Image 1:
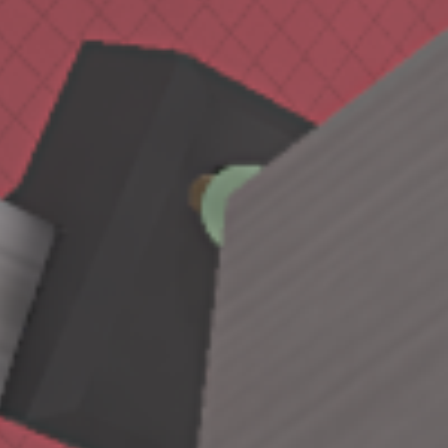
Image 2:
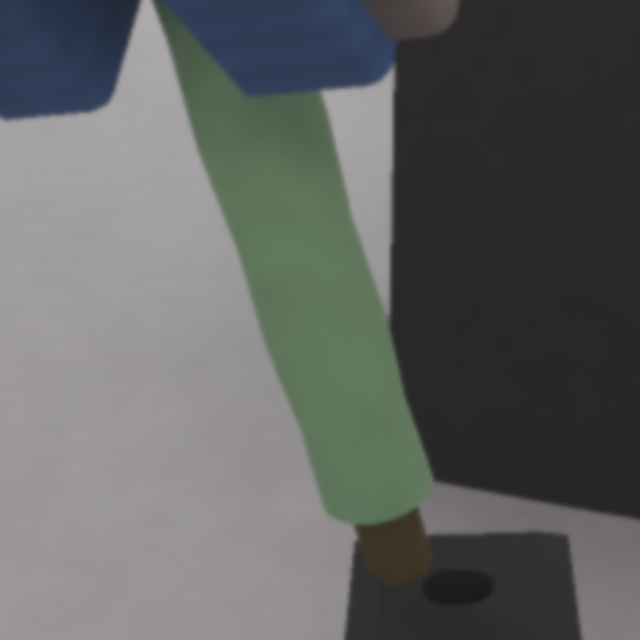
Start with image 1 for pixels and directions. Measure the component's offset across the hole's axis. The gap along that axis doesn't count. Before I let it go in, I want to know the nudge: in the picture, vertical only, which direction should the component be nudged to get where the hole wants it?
Up
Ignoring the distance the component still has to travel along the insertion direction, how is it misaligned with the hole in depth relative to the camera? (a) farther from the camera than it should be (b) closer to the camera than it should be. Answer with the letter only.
b
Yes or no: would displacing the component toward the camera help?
No
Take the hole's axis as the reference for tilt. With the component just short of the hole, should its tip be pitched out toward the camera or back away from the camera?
Out toward the camera
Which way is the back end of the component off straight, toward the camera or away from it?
Toward the camera, by 11°.
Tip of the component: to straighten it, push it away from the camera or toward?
Toward
